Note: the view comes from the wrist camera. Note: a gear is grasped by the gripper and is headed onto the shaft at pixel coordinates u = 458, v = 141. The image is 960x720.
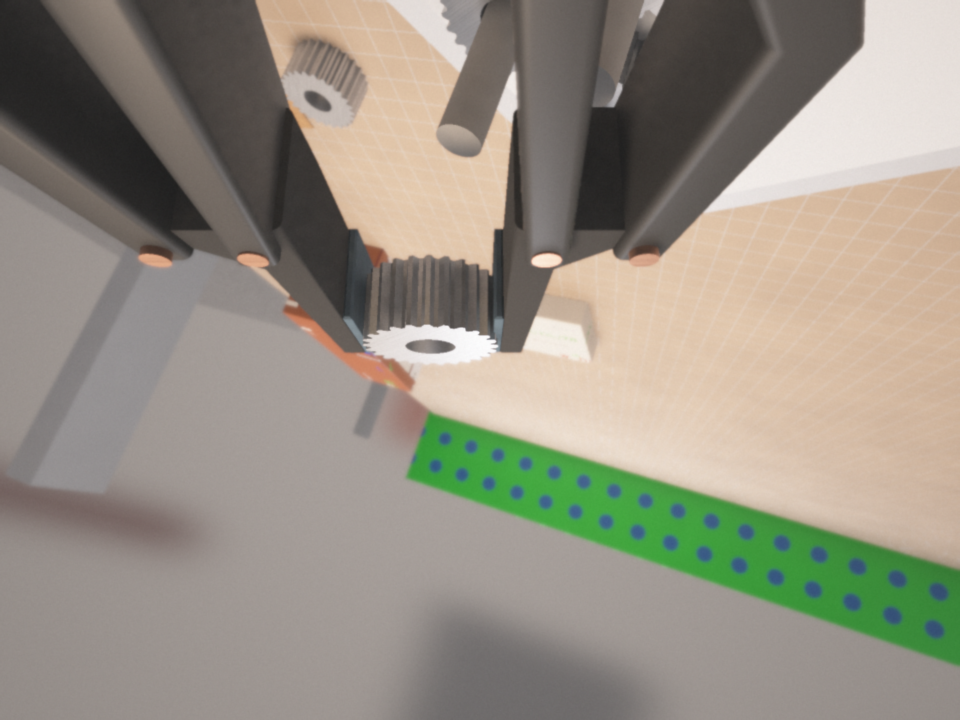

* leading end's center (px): x=432, y=283
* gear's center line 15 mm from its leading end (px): x=430, y=341
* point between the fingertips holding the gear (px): x=433, y=313
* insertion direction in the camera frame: [0.31, -0.92, 0.24]
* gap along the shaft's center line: 24.8 mm
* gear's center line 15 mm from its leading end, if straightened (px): x=411, y=338
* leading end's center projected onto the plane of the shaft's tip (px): x=464, y=199
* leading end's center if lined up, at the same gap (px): x=420, y=239

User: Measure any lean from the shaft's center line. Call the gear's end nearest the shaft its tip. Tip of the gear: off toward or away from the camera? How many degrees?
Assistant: Away, 5.5°

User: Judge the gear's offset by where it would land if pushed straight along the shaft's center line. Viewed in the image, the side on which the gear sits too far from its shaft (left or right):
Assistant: Right

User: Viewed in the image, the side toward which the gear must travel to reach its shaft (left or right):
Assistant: Left

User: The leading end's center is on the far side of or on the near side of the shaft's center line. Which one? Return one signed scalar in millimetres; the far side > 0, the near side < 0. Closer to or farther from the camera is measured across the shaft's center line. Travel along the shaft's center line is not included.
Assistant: 22.5

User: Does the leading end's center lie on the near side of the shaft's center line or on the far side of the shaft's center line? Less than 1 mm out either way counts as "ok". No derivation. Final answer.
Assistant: far side
